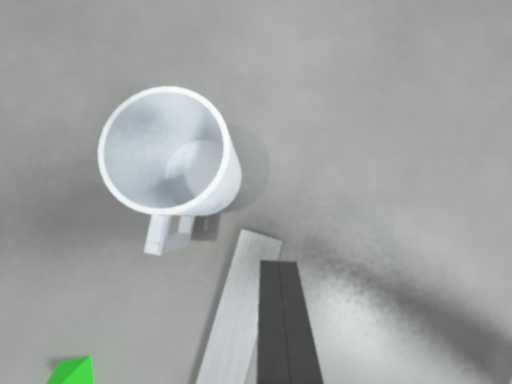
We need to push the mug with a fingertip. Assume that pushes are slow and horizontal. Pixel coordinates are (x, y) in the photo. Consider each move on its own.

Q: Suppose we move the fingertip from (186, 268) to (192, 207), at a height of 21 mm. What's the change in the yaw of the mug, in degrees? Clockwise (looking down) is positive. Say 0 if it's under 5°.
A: 0

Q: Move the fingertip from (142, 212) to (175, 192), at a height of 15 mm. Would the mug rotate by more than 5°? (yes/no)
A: no
